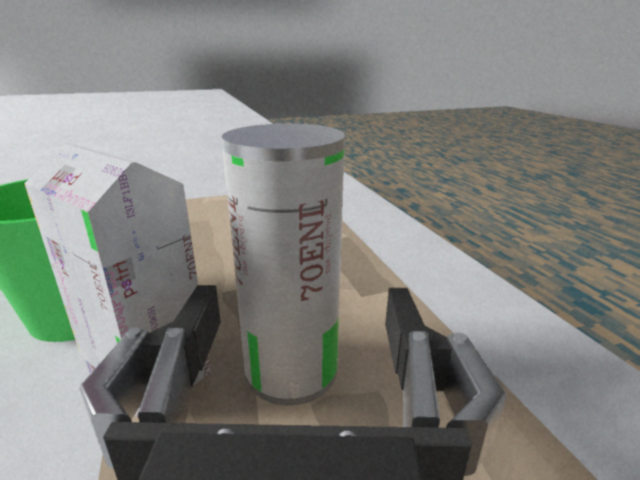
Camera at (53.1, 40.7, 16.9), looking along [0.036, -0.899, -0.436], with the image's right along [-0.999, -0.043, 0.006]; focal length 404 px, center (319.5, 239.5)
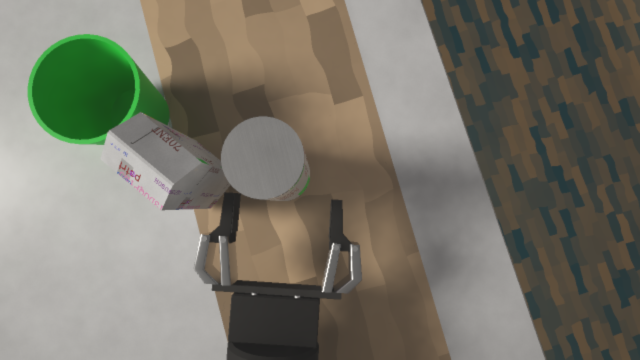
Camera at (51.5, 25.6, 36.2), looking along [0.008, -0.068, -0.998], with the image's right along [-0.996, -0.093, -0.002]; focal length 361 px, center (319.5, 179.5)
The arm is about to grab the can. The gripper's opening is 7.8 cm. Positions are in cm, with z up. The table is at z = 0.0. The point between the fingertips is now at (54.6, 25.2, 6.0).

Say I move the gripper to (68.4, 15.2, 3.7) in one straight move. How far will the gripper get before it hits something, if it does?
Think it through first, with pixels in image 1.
Path of the gripper's tip: (302, 305) to (123, 246)
Height above the table: 6.0 cm to 3.7 cm
After 1.6 cm, a finger hits the carton at (178, 286).
Answer: About 1.6 cm

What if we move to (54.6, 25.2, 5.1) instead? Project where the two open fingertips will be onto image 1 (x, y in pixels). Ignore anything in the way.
(220, 320) and (385, 322)

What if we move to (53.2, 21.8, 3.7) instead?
(262, 303) and (400, 305)

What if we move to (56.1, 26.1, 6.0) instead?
(180, 314) and (354, 316)

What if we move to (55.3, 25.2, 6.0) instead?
(203, 303) and (370, 306)

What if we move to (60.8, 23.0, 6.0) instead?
(111, 275) and (260, 277)

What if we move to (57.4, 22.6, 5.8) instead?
(178, 276) and (326, 278)

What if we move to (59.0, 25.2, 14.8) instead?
(76, 106) and (284, 107)

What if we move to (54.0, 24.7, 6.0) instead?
(233, 297) and (396, 299)
